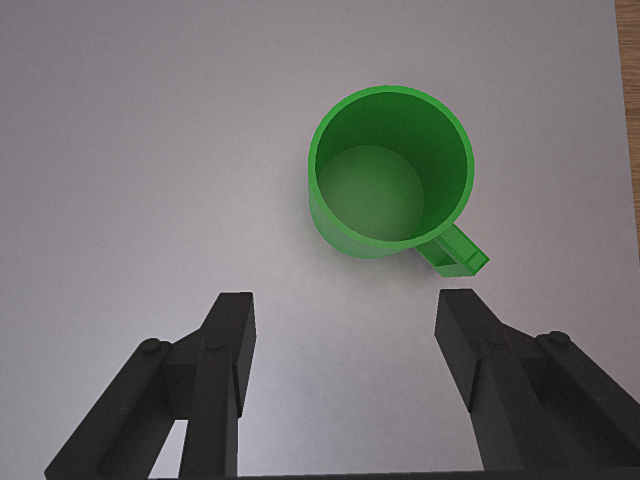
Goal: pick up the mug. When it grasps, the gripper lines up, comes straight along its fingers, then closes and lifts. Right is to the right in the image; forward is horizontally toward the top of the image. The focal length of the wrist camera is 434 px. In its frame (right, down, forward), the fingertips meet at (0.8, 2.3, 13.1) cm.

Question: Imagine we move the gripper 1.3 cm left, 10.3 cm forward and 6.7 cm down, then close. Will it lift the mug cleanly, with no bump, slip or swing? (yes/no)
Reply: no

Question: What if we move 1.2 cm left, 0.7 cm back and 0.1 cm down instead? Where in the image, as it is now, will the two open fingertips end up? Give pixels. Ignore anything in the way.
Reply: (216, 338) and (398, 334)

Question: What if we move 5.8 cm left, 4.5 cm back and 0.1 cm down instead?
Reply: (50, 474) and (240, 470)

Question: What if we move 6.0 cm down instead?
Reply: (272, 306) and (398, 303)

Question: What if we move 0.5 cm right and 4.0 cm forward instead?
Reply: (272, 184) and (448, 182)
